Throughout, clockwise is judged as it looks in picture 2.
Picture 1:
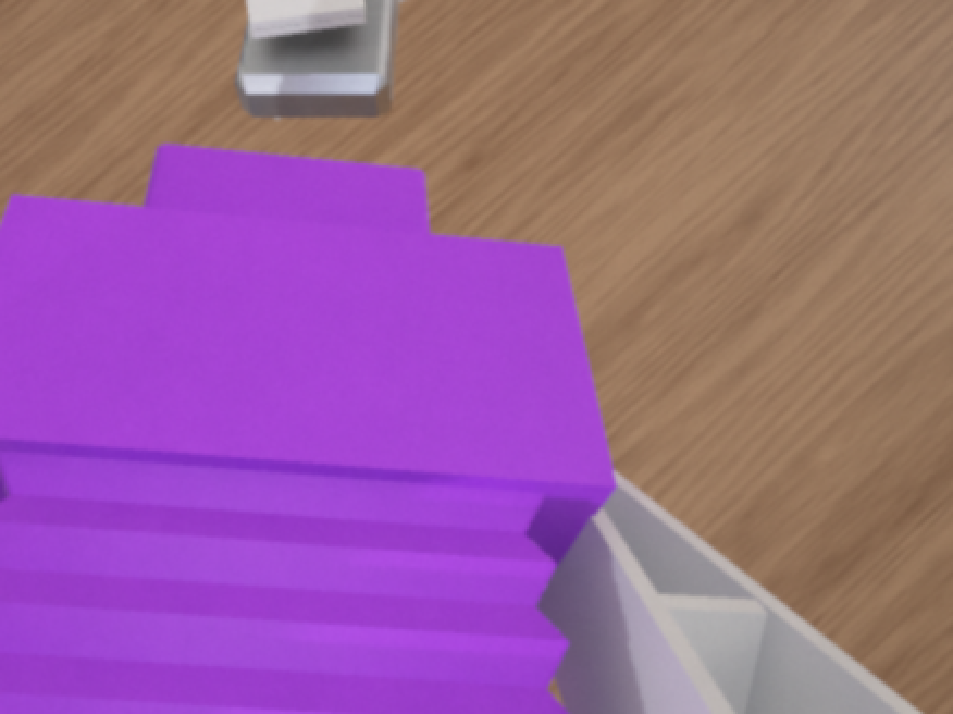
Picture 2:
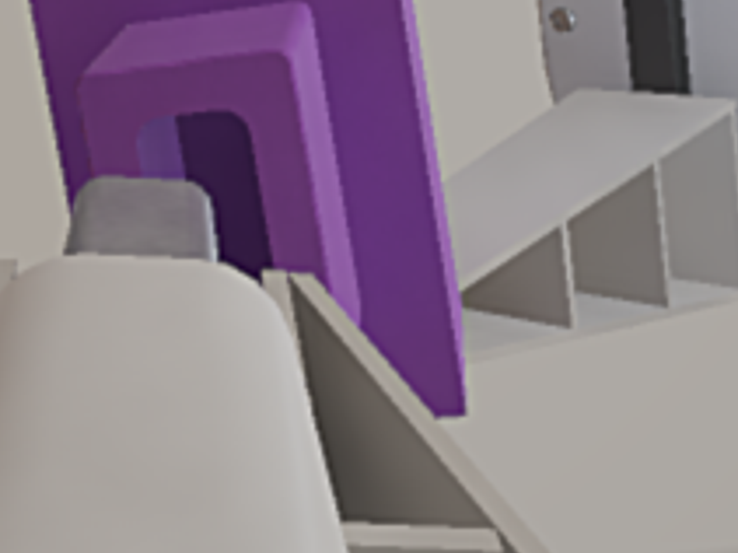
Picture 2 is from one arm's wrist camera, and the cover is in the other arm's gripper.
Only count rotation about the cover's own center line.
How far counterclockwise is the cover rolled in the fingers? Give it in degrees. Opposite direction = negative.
2
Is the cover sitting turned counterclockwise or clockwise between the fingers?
Counterclockwise
